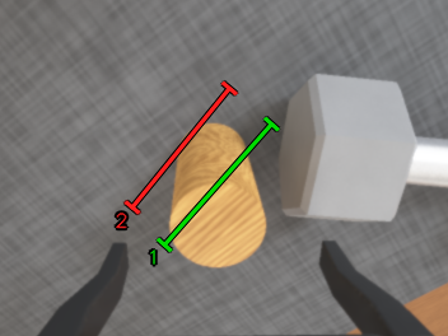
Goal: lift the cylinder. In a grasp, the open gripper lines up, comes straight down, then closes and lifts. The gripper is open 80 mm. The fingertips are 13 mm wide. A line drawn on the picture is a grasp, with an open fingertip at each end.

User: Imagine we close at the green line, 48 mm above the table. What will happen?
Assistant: It's held firmly, and lifts cleanly.
